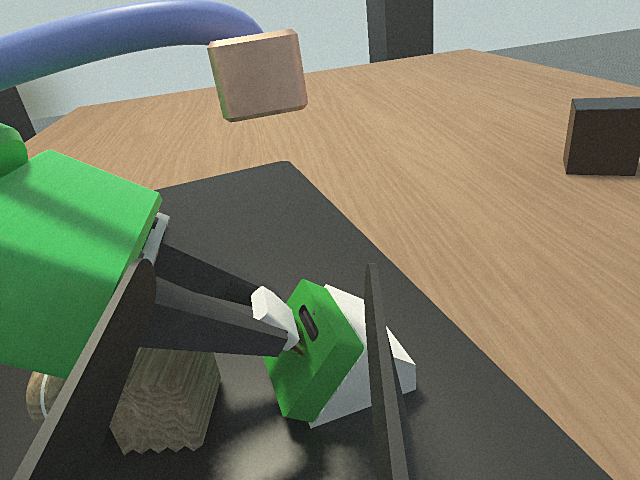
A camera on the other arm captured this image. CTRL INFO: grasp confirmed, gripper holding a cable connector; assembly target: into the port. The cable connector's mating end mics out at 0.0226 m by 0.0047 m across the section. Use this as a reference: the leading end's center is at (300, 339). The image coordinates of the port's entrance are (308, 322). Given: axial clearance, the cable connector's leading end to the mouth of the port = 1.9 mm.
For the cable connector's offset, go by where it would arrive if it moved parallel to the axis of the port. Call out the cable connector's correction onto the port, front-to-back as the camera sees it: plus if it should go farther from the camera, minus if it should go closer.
+1.7 mm
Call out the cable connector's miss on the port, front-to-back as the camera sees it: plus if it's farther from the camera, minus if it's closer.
-1.7 mm
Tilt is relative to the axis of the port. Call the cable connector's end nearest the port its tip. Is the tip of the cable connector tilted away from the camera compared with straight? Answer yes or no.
yes
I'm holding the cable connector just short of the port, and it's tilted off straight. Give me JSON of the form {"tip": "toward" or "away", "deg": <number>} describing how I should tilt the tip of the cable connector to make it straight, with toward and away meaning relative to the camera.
{"tip": "toward", "deg": 3}
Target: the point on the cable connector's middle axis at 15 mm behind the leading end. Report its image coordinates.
(277, 320)
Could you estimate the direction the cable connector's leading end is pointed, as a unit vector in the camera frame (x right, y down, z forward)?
[0.61, 0.66, 0.44]
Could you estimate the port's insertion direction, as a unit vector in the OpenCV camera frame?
[0.79, 0.37, 0.49]
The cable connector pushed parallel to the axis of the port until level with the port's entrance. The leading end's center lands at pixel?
(304, 341)
